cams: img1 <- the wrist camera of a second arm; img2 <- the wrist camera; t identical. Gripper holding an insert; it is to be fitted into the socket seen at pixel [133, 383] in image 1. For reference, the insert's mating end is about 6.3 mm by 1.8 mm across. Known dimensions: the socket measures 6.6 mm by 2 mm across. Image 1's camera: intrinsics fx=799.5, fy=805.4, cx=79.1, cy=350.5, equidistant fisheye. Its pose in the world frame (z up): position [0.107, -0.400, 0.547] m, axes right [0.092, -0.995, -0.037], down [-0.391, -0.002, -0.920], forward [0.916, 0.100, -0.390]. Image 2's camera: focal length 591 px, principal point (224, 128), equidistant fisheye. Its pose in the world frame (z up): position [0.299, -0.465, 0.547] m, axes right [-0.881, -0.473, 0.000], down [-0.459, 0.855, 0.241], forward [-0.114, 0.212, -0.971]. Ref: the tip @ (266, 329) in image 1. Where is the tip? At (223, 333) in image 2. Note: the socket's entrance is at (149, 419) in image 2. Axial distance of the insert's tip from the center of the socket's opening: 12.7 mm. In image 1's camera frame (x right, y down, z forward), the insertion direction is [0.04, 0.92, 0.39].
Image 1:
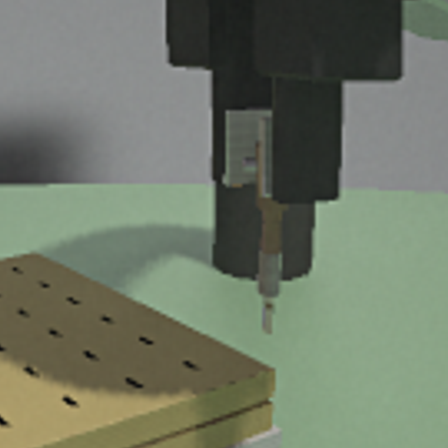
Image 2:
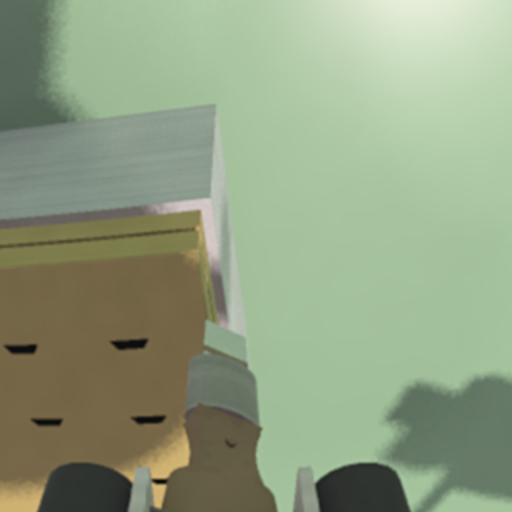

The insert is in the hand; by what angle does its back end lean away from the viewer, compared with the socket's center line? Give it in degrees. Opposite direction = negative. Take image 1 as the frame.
0

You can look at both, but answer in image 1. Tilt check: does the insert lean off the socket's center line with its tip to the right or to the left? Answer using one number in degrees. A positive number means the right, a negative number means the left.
0

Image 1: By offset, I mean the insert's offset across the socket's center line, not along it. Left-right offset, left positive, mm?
-30.7 mm

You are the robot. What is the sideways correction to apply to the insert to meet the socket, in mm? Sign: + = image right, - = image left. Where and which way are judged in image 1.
-30.7 mm

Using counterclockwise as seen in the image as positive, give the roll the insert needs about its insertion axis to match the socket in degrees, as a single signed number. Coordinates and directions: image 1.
36

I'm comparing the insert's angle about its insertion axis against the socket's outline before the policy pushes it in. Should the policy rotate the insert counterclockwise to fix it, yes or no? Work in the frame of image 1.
Yes.
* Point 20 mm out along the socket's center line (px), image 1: (132, 301)
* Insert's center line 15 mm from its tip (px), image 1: (269, 266)
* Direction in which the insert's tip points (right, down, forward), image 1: [0.04, 0.92, 0.39]
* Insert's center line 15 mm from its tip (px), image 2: (223, 404)
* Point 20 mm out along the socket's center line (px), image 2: (136, 503)
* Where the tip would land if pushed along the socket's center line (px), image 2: (223, 287)
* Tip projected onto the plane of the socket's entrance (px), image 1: (263, 380)
